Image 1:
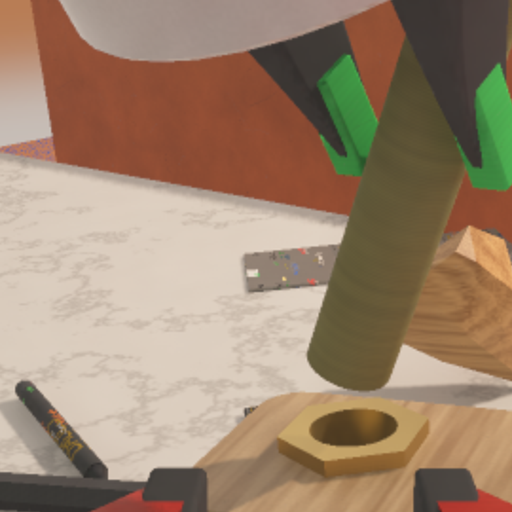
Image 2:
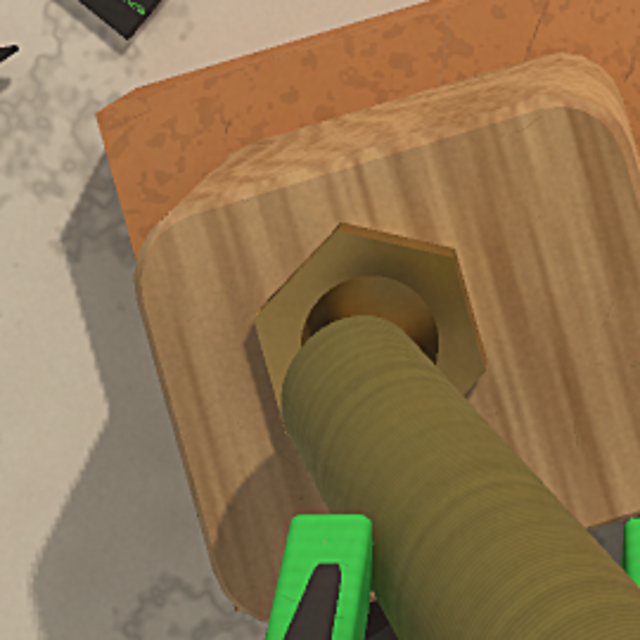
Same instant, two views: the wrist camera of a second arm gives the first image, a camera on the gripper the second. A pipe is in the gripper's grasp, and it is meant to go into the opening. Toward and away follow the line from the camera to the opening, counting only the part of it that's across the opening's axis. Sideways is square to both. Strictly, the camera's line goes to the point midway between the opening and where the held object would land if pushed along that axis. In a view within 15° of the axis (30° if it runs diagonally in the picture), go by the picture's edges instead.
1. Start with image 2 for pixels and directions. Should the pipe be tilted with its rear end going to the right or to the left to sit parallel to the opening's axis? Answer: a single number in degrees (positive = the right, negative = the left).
-20.8
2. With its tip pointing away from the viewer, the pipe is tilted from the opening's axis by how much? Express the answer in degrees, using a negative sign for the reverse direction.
+10.7
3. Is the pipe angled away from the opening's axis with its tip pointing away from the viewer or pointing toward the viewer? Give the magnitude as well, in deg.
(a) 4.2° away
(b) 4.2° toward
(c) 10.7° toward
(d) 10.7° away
d
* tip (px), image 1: [348, 364]
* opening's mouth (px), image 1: [353, 427]
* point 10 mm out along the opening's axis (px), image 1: [349, 380]
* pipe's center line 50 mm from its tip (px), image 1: [427, 130]
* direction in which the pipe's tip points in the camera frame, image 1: [-0.26, 0.82, 0.52]
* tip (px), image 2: [352, 389]
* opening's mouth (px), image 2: [369, 345]
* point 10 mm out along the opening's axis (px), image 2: [357, 377]
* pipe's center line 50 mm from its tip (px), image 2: [499, 594]
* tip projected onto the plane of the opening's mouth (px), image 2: [369, 345]
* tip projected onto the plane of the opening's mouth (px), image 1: [353, 427]
